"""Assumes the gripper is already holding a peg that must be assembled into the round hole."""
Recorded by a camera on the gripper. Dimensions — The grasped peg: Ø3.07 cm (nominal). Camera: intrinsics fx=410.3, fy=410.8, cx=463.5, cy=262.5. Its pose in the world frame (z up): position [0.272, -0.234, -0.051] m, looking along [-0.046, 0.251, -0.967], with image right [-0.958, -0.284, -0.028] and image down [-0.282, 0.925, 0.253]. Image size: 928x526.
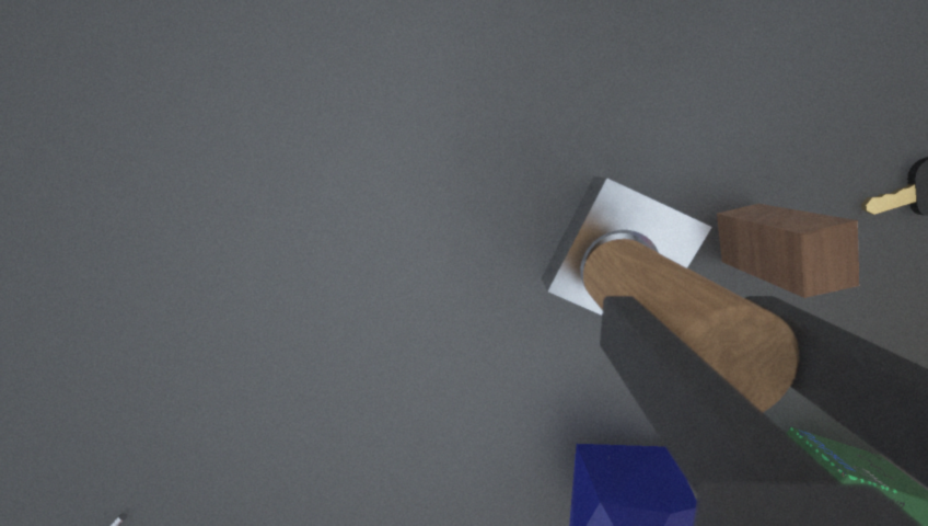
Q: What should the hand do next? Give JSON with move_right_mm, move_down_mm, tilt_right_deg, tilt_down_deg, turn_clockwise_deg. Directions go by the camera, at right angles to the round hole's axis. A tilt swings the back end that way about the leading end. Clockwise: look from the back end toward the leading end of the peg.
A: {"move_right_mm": 4.3, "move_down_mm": 0.9, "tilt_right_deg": 0, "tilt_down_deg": 0, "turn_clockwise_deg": 0}
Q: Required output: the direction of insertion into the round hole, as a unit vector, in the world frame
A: [0.00, 0.00, -1.00]
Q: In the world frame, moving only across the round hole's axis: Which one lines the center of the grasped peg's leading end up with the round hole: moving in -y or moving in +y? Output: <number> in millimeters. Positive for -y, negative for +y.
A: 0
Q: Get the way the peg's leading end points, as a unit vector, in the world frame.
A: [0.00, 0.00, -1.00]
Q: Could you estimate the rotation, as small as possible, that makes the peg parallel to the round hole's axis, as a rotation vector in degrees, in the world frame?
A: [0, 0, 0]
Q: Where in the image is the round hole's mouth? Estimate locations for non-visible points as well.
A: (620, 269)
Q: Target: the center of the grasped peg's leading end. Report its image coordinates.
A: (617, 272)
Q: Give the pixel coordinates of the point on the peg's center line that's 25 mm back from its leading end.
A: (640, 291)
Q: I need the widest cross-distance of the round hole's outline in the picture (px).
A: 73
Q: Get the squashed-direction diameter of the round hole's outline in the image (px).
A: 66
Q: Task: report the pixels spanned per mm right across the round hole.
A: 2.2
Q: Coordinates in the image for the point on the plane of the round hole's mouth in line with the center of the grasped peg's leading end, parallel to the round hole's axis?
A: (611, 267)
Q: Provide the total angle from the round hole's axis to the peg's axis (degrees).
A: 0
